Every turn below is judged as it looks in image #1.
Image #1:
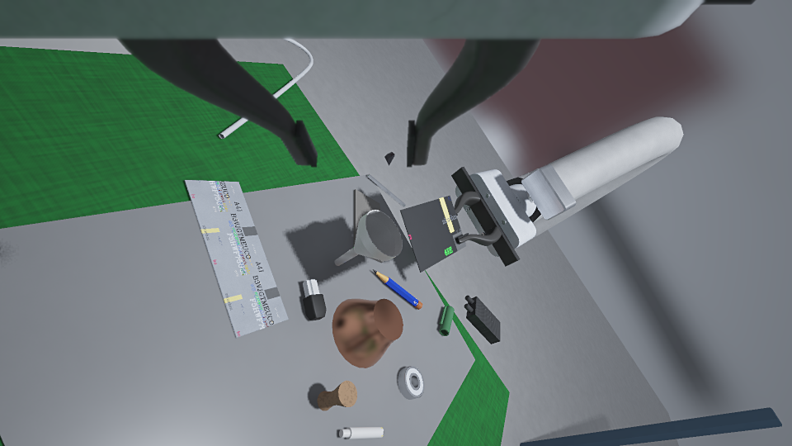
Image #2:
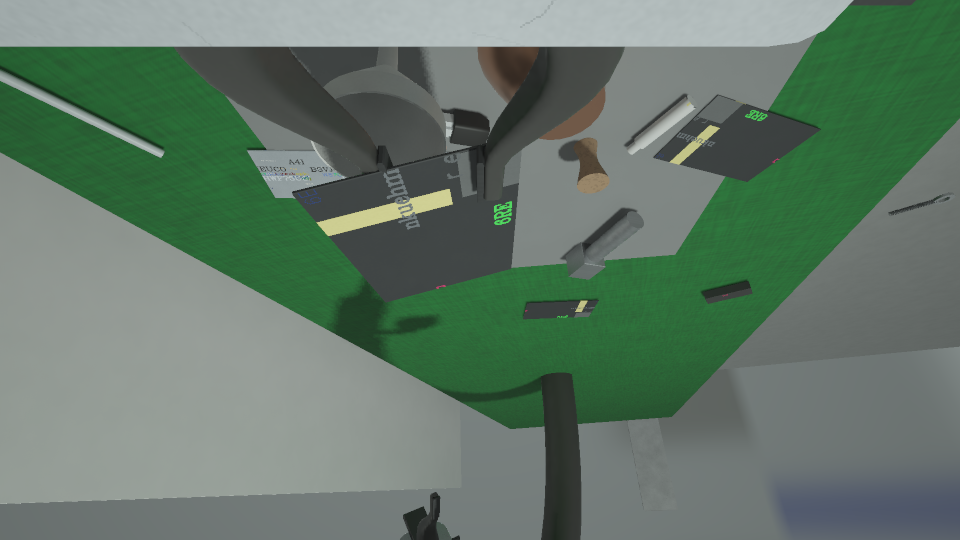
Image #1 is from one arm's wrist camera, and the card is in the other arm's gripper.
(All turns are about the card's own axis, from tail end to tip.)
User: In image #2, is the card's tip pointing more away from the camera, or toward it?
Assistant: away

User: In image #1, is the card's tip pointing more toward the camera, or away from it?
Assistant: toward

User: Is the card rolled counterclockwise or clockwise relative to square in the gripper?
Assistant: clockwise
